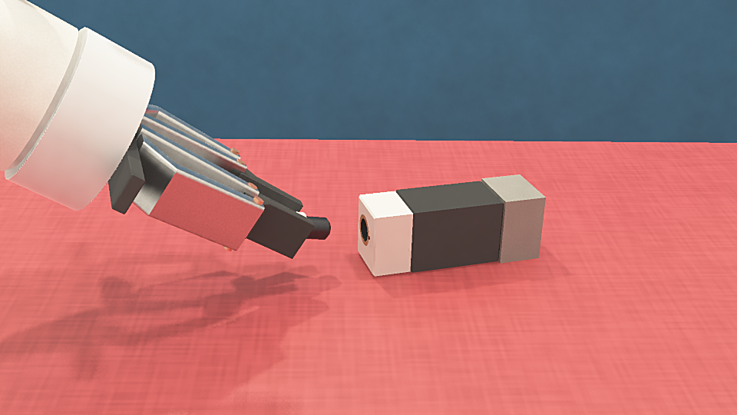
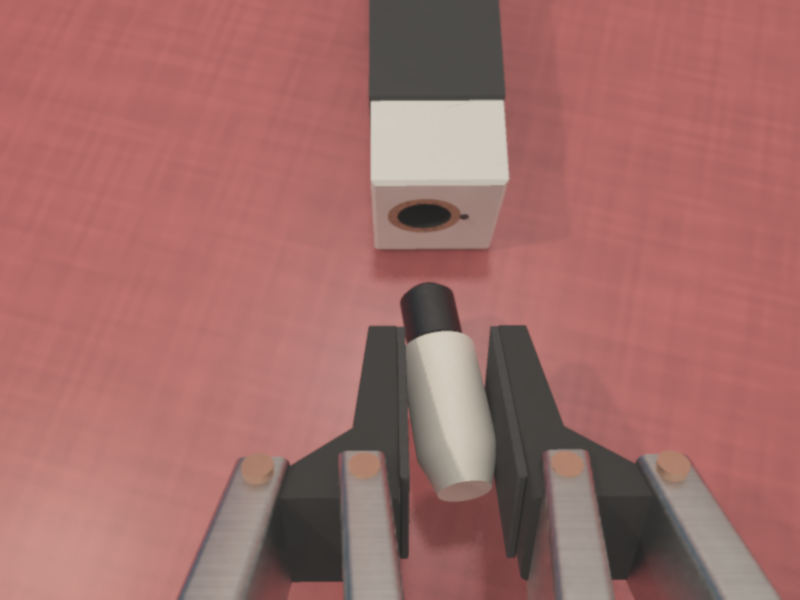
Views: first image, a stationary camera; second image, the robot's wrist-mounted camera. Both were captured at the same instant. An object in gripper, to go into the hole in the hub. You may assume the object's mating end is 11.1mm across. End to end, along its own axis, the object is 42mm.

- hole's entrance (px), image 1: (364,230)
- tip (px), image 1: (327,228)
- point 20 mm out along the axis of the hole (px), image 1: (325,234)
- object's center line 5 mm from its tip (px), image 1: (318,228)
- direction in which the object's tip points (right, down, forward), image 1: [0.87, 0.07, 0.48]
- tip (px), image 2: (425,293)
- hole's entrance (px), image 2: (424,216)
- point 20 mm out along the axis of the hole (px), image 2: (426,303)
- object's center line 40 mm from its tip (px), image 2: (462,480)
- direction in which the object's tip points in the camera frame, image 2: [-0.14, -0.82, 0.56]
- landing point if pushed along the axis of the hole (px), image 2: (423,209)
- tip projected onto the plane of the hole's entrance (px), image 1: (364,224)
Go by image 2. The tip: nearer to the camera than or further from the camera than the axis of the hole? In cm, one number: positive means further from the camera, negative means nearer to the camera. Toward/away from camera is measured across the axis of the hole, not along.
-0.30
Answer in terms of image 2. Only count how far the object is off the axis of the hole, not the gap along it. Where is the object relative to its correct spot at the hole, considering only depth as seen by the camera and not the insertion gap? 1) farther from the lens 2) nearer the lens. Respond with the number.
2
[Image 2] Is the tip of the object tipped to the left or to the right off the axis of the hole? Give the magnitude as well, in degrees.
left, 8.1°
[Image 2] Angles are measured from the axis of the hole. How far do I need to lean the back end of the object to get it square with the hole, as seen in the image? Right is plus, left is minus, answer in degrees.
-8.1°
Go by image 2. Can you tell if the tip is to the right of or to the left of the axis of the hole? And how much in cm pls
left, 0.01 cm
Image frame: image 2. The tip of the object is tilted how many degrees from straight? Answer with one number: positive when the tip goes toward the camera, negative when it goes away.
-13.9°
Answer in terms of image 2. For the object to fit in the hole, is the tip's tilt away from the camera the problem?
Yes
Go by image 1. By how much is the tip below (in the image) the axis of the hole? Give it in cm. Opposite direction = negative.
-0.27
